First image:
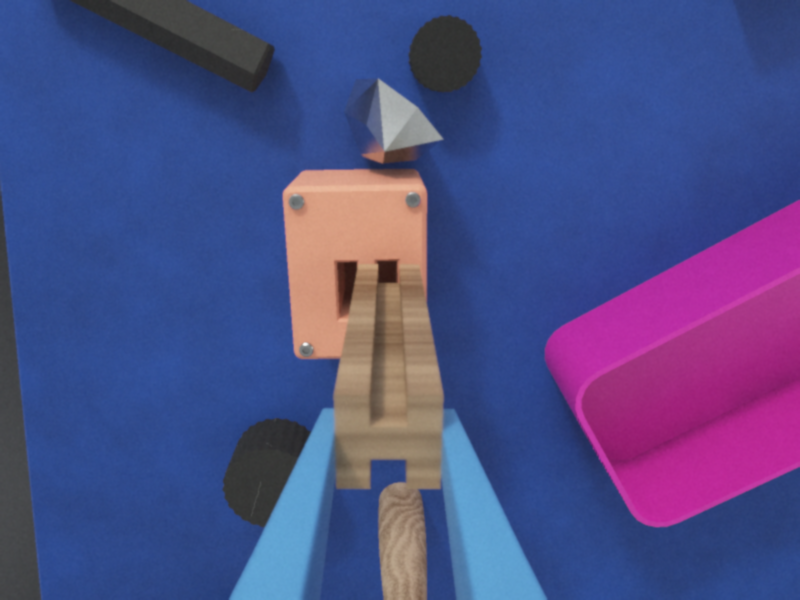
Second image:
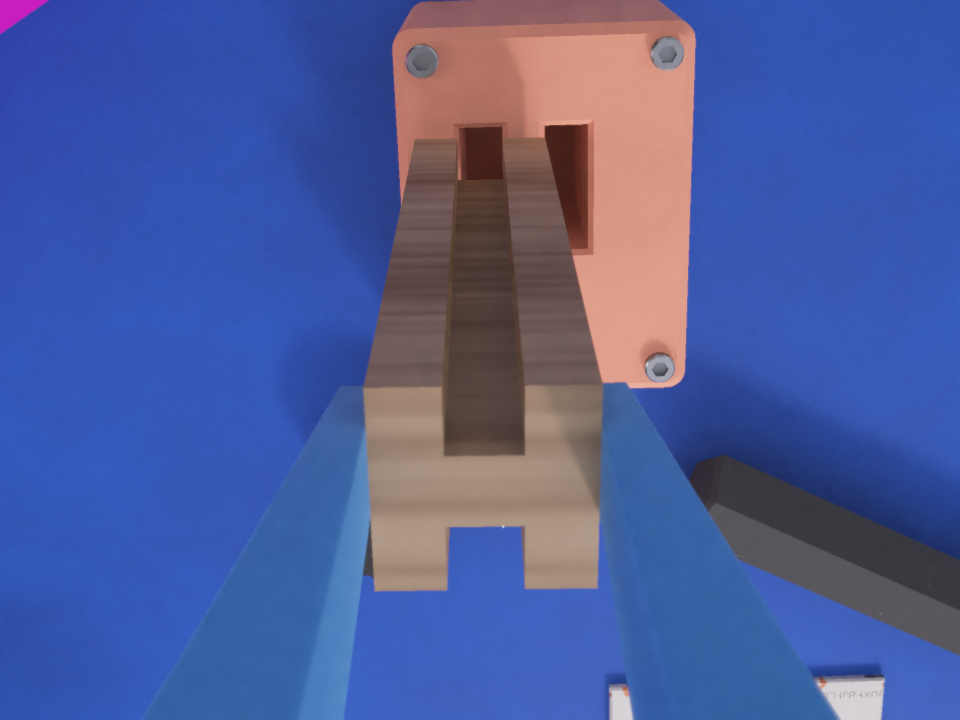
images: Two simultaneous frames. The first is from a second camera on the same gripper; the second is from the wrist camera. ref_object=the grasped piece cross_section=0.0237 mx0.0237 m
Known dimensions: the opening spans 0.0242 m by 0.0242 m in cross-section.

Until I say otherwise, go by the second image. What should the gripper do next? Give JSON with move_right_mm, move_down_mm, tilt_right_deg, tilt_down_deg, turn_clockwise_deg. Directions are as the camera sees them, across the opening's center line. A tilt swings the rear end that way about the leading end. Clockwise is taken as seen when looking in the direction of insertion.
{"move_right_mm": 8.3, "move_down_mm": -0.8, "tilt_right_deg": -1, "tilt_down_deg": -1, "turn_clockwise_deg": -1}
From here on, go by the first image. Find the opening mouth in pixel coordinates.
[368, 291]
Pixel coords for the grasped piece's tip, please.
[388, 293]
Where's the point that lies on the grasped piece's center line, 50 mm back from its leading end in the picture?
[388, 340]
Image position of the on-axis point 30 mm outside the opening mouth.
[366, 317]
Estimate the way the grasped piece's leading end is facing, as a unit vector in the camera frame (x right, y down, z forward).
[-0.01, -0.31, 0.95]
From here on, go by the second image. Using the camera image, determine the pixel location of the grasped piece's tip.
[480, 201]
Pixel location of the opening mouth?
[524, 190]
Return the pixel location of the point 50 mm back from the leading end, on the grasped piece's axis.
[481, 292]
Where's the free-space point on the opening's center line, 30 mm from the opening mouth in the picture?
[529, 234]
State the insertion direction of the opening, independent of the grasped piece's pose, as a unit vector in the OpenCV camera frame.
[0.01, -0.37, 0.93]
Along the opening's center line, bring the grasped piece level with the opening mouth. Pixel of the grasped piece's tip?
[480, 194]
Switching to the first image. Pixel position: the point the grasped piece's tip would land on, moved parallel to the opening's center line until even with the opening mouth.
[388, 289]
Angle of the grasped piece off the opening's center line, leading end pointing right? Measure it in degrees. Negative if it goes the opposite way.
1
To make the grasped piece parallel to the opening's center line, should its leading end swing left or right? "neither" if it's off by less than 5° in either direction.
neither
